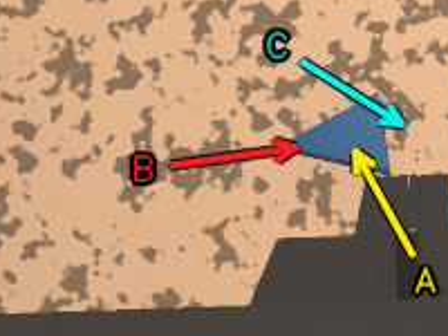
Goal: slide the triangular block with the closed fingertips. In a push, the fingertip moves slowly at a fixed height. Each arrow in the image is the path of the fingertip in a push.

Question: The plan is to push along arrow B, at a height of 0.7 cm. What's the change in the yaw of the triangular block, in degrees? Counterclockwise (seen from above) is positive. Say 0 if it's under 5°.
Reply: 0
